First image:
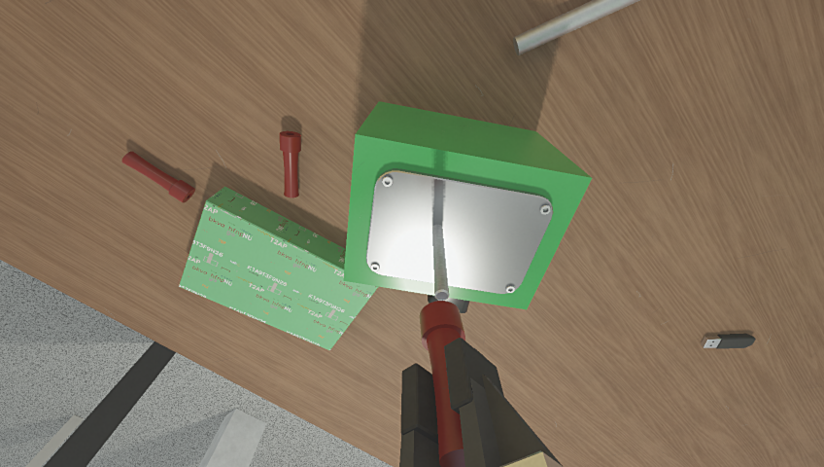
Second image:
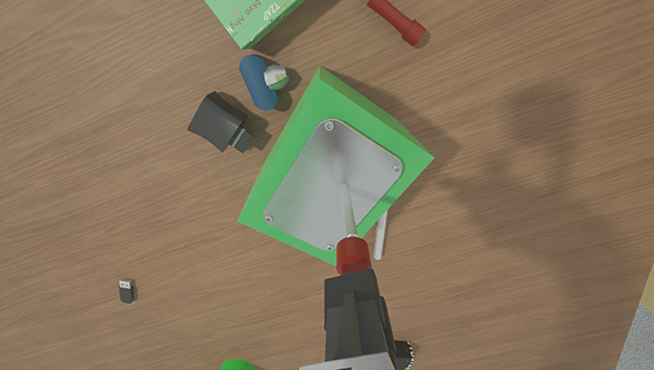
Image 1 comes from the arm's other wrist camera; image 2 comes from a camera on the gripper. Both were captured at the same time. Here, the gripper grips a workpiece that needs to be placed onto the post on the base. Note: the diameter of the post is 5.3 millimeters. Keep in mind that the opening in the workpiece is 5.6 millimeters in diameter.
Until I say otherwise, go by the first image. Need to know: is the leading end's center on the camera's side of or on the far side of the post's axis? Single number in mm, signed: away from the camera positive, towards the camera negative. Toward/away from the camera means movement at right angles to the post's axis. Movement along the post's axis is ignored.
1.7
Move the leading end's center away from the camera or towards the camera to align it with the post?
towards
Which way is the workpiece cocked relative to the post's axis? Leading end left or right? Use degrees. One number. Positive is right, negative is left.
-4
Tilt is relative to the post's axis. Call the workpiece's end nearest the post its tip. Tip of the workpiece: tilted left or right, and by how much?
Left by 4°
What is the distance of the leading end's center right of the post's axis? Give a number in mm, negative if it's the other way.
-1.3
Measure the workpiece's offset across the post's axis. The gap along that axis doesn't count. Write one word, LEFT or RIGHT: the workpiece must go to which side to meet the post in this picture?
RIGHT
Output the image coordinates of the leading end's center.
(439, 315)
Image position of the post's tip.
(442, 296)
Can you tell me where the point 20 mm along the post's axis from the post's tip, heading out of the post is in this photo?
(445, 339)
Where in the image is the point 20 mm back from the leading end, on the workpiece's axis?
(447, 364)
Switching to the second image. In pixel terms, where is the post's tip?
(352, 239)
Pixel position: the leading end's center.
(352, 247)
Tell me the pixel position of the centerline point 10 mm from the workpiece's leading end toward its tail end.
(353, 266)
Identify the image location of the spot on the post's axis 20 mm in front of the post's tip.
(358, 272)
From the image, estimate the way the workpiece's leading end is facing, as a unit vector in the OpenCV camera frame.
[0.02, -0.56, 0.83]
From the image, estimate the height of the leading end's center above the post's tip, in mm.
7.7
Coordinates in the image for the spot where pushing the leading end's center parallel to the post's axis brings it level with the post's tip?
(350, 236)
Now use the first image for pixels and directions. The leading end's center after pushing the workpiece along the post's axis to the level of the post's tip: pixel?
(438, 299)
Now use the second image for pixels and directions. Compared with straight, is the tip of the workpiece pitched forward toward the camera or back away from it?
The tip is pitched forward toward the camera.
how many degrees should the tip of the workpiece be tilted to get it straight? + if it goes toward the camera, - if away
-3°
